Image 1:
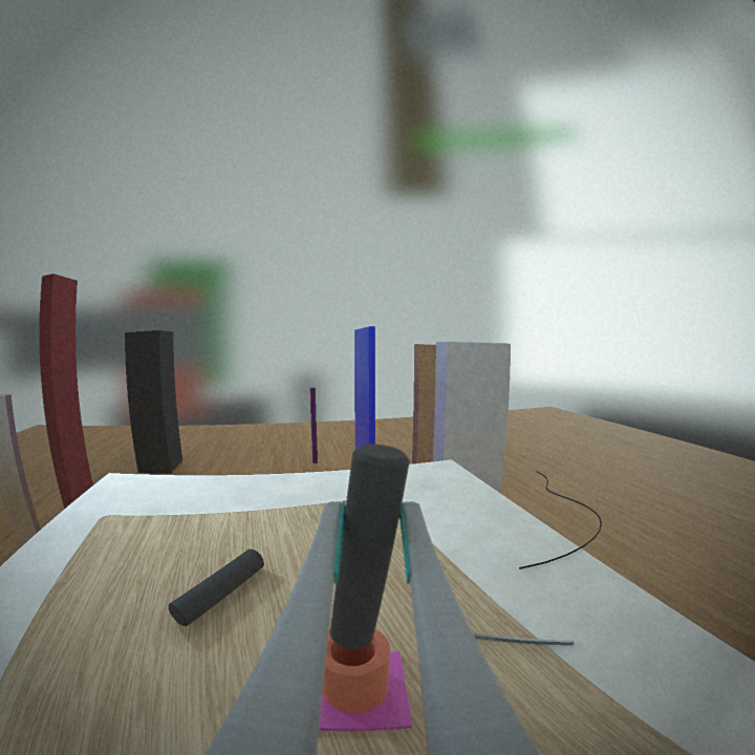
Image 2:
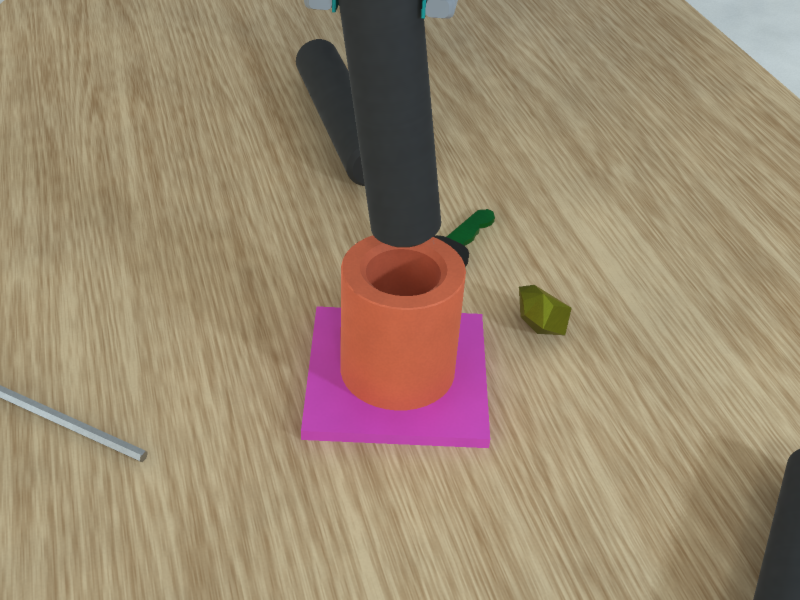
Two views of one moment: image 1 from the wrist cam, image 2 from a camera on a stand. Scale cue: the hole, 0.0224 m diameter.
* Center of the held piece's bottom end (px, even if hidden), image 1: (351, 636)
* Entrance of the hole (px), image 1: (352, 647)
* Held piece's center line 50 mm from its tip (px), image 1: (365, 557)
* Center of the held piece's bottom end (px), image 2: (406, 230)
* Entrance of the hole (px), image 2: (403, 267)
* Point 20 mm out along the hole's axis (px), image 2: (406, 212)
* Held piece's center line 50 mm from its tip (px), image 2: (389, 74)
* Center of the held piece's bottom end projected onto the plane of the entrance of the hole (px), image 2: (404, 263)
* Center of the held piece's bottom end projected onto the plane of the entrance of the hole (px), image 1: (352, 650)
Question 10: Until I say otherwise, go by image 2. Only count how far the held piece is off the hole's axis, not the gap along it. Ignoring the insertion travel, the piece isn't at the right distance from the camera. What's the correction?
Bring it closer to the camera.
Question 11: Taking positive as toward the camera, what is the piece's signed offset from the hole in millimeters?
-2.1 mm
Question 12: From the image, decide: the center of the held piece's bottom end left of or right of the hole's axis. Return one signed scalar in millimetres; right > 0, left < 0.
0.2
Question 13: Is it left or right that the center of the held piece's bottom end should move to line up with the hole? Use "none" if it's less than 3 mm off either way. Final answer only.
none
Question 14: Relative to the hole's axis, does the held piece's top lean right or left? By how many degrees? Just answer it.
Left, 8 degrees
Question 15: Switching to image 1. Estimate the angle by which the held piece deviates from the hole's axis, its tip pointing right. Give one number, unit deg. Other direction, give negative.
-8
